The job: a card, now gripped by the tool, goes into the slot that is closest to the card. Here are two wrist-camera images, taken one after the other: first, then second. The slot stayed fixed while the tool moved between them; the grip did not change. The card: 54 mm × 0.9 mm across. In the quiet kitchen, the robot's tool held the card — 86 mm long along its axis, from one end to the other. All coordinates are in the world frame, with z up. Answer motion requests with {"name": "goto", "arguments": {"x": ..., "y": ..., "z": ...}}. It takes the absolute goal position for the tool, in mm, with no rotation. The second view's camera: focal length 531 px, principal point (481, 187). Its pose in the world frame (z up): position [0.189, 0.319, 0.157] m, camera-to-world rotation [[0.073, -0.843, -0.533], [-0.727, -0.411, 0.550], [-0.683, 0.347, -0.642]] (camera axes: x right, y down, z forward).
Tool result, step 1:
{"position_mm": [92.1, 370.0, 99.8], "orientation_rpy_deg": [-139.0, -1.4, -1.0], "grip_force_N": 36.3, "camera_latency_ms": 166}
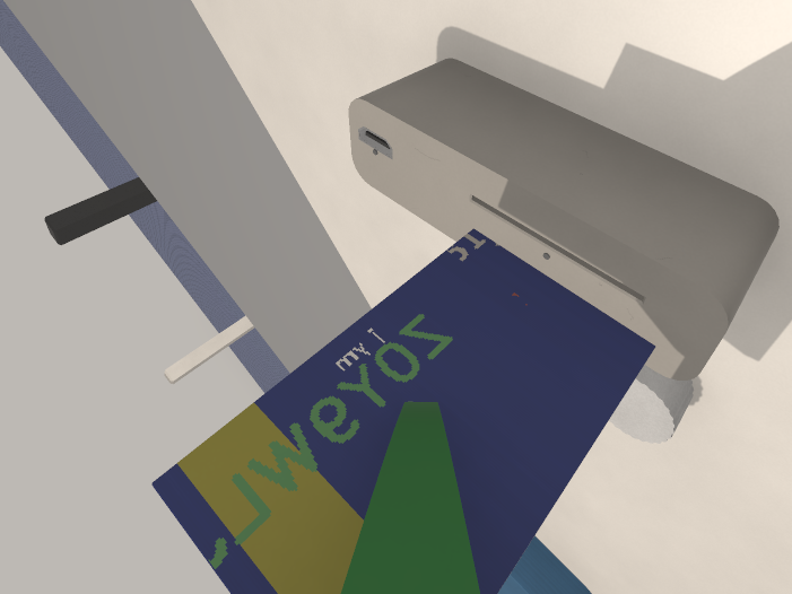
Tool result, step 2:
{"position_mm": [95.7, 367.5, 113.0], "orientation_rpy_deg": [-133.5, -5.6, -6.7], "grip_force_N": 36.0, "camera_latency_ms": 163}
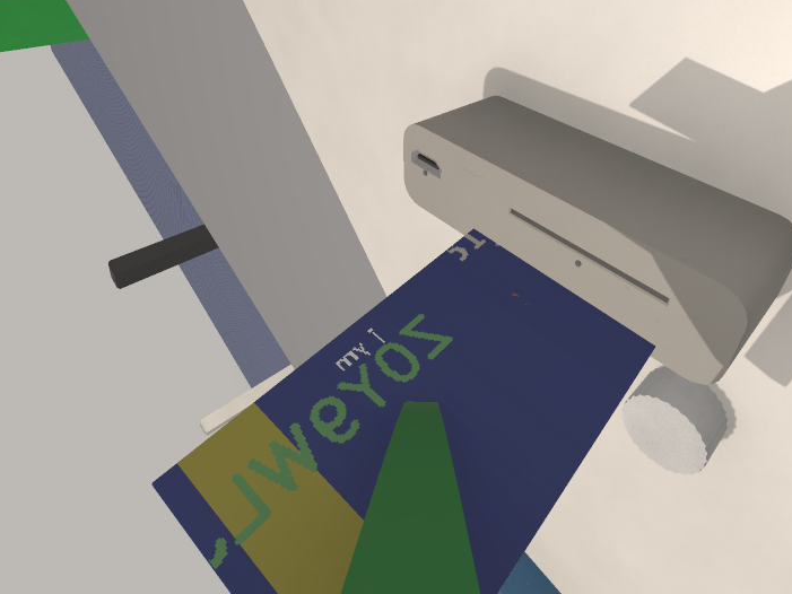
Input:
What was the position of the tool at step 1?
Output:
[92.1, 370.0, 99.8]
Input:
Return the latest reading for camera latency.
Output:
163 ms
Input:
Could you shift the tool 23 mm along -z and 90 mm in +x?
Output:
{"name": "goto", "arguments": {"x": 185.7, "y": 367.5, "z": 90.0}}
